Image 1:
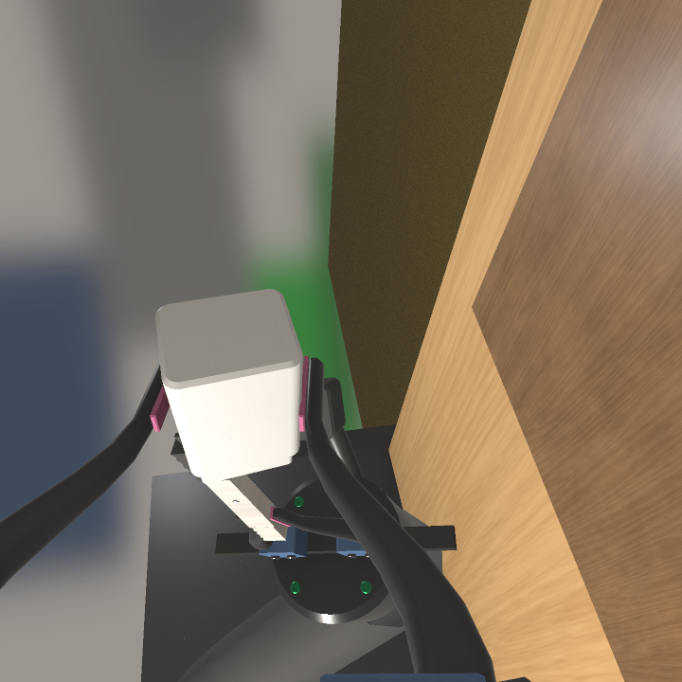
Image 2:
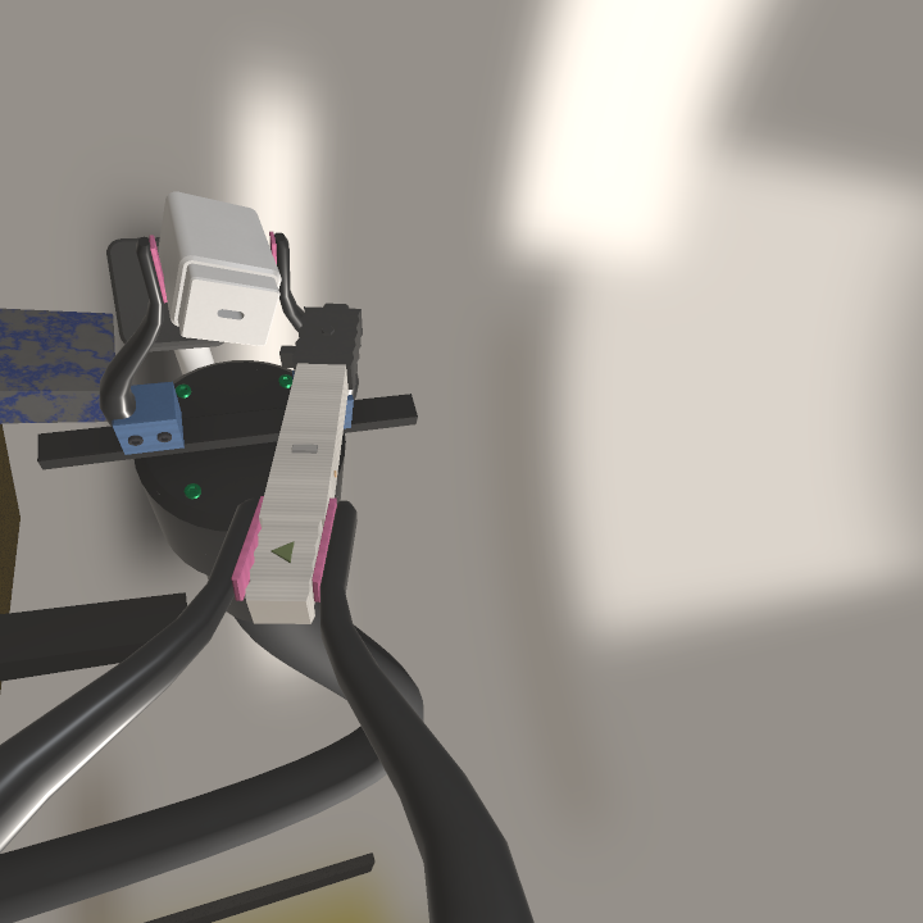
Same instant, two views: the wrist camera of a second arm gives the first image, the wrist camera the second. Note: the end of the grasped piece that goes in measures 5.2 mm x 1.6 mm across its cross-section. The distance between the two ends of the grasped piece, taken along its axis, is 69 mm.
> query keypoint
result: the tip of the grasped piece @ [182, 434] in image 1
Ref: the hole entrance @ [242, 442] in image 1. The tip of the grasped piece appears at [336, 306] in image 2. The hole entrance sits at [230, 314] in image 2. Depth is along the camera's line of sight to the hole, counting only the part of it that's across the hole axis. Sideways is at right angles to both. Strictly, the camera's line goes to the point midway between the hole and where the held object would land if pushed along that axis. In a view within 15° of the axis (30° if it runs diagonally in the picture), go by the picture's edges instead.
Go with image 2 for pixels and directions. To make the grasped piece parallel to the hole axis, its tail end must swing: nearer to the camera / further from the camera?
further
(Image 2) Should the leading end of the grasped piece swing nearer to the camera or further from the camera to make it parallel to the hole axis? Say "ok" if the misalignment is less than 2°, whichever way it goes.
nearer
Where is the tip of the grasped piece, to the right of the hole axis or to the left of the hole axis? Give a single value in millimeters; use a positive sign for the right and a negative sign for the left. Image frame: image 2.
21.4
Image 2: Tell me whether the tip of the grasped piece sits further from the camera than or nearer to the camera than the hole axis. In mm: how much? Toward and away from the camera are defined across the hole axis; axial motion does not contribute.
8.9 mm nearer
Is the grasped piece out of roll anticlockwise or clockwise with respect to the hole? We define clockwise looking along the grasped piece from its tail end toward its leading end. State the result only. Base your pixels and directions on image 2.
anticlockwise
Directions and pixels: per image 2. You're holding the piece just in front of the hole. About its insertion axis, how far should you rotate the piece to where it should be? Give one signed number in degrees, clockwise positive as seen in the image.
+22°
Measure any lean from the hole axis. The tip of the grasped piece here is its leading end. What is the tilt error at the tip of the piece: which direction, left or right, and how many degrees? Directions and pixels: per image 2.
Right, 20°
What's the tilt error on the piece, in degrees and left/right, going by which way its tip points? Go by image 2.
20° right
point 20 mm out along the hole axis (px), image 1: [247, 482]
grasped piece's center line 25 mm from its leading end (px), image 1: [223, 476]
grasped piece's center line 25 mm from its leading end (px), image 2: [320, 389]
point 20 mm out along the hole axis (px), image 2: [246, 369]
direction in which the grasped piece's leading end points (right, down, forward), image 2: [-0.01, -0.74, 0.67]
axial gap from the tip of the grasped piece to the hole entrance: 20.5 mm
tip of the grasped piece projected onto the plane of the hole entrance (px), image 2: [313, 254]
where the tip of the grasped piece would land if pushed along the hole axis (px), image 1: [168, 389]
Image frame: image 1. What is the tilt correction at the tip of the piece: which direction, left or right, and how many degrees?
Right, 19°
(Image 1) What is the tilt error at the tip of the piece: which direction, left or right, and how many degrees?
Left, 19°
